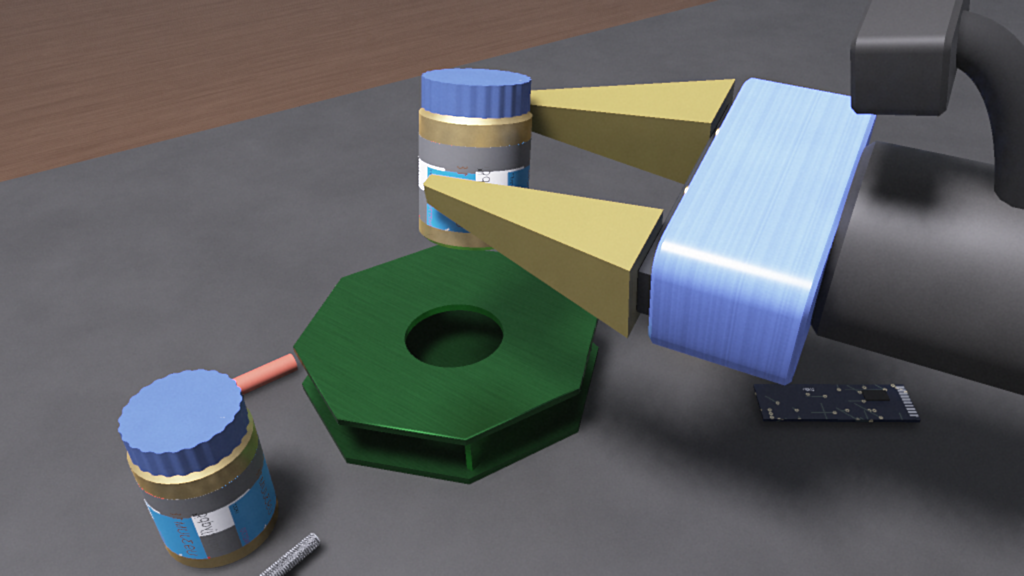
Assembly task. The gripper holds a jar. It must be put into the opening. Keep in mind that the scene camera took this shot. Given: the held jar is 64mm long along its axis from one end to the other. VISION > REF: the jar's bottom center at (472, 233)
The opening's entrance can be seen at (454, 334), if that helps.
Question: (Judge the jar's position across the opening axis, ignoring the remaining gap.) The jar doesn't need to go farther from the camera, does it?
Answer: Yes, it does.

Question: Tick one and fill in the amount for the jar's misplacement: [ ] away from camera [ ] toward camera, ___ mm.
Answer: Toward camera, 7.1 mm

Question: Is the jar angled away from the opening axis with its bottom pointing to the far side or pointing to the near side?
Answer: Near side

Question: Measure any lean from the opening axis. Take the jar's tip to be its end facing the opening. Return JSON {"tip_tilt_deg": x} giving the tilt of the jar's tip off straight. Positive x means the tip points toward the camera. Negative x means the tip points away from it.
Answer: {"tip_tilt_deg": 13.1}

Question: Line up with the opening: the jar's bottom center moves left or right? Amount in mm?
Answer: 11.7 mm left
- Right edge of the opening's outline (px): (503, 330)
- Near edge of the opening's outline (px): (456, 367)
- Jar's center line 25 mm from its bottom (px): (474, 175)
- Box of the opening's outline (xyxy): [404, 304, 503, 367]
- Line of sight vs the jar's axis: 70.9°
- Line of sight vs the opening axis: 50.8°
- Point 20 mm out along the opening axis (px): (451, 300)
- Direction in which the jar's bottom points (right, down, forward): [-0.04, 0.92, 0.38]

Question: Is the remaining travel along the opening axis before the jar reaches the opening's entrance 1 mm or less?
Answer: No
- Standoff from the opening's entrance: 58.9 mm
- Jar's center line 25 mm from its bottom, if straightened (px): (469, 180)
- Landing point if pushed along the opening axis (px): (480, 342)
